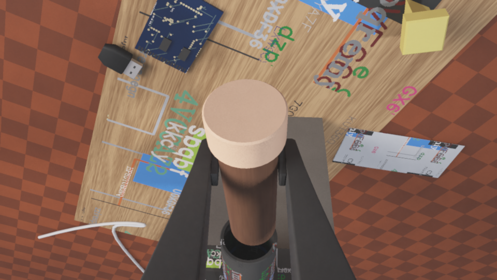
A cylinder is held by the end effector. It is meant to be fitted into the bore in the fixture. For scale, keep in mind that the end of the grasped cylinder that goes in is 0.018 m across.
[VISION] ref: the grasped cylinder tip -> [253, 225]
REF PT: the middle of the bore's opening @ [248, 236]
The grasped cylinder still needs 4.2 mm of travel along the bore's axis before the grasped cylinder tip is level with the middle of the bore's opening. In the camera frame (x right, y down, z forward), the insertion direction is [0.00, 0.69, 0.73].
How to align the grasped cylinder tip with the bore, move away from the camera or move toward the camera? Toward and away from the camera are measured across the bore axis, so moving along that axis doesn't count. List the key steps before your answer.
Tip at [253, 225], bore at [248, 236]
Gap along the axis ≈ 4.2 mm
Pushed straight in, it lands at [253, 231]
Its miss has a component of 5.5 px away from the camera
Scale that way ≈ 2.19 px/mm
Offset = 5.5 / 2.19 = 2.5 mm
=> Toward

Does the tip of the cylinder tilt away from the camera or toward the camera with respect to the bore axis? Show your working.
If it were straight, the cylinder would be seen about 31° from end-on
It's seen about 24° from end-on
Its back end leans 31 - 24 = 7° toward the camera, so its tip points away from the camera
=> Away

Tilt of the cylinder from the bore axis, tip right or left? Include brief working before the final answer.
Tip at [253, 225]
50 mm back along its center line: [248, 156]
If it were straight, that would be at [254, 140]
The difference has a component of 6.2 px left
At about 3.29 px/mm, that's 6.2 / 3.29 = 1.9 mm
Its back end leans asin(1.9 / 50) = 2° that way, so its tip points right
=> Right

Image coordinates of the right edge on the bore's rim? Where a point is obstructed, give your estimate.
[273, 236]

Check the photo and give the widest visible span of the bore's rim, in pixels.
50 px

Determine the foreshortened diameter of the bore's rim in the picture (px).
45 px

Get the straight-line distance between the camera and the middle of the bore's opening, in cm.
16.5 cm

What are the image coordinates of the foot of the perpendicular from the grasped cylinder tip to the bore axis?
[248, 231]
